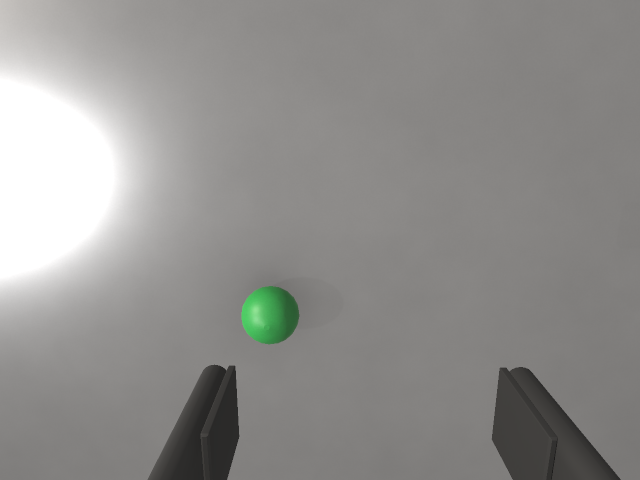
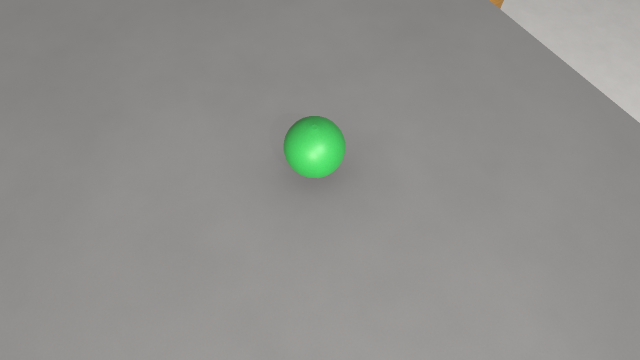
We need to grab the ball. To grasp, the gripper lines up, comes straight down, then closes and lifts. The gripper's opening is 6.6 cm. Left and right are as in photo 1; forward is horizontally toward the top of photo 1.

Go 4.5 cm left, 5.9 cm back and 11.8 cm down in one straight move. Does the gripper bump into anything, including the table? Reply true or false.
false
